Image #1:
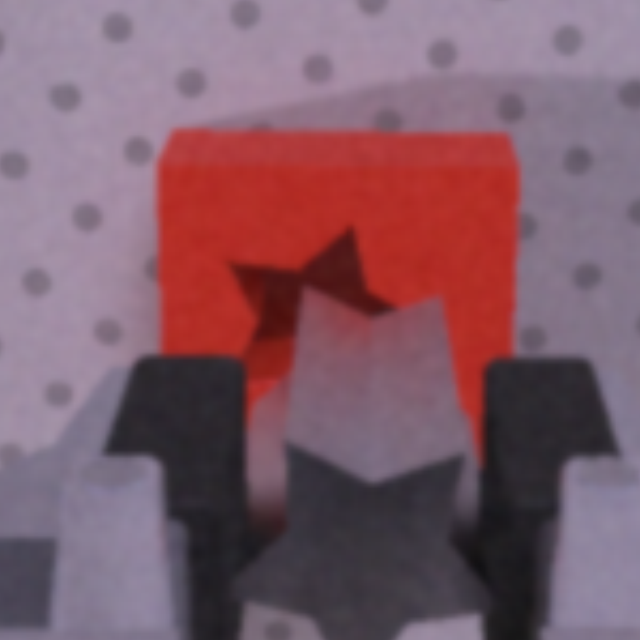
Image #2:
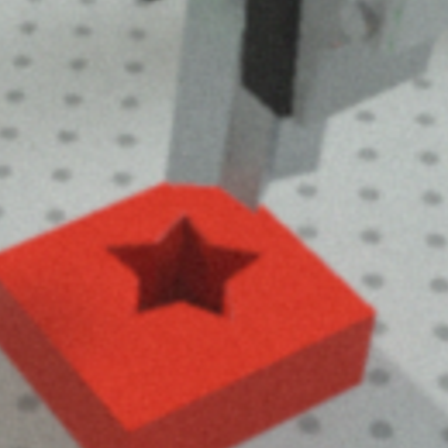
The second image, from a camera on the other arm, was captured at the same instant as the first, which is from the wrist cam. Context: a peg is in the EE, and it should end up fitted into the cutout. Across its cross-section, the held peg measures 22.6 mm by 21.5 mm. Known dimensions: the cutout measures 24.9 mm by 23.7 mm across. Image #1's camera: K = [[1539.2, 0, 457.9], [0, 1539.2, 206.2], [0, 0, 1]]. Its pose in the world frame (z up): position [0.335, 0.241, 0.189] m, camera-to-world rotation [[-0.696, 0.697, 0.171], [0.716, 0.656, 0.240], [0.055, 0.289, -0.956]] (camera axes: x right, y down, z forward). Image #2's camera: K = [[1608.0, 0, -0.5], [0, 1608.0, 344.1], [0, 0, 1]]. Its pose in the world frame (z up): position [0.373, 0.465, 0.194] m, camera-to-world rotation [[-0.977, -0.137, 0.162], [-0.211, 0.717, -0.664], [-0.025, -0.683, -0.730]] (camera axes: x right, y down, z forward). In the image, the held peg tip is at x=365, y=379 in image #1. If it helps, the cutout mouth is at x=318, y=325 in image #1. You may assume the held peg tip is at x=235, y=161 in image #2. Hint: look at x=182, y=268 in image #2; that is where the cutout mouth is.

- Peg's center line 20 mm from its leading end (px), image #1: x=365, y=455
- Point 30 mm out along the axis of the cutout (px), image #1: x=309, y=433
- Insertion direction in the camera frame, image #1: [-0.05, -0.29, 0.96]
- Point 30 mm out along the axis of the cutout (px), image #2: x=194, y=119
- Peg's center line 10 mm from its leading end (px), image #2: x=244, y=105
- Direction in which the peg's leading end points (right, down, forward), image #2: [-0.02, 0.70, 0.71]
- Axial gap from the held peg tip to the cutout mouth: 24 mm
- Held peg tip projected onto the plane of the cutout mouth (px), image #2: x=222, y=281
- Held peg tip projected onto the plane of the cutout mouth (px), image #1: x=366, y=297

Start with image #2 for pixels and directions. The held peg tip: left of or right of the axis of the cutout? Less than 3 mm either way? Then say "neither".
Right

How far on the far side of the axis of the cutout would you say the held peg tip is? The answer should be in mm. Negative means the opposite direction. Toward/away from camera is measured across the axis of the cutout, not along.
-2

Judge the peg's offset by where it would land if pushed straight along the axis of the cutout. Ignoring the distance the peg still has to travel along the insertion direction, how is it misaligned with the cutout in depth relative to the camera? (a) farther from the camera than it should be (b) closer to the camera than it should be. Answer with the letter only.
b

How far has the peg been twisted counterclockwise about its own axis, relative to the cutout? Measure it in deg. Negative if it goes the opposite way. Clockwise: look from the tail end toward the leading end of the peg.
-22

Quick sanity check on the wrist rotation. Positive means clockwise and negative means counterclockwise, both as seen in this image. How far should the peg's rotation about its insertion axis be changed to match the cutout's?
-22°

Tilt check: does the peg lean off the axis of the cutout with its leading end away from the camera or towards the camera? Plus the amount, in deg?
2° towards
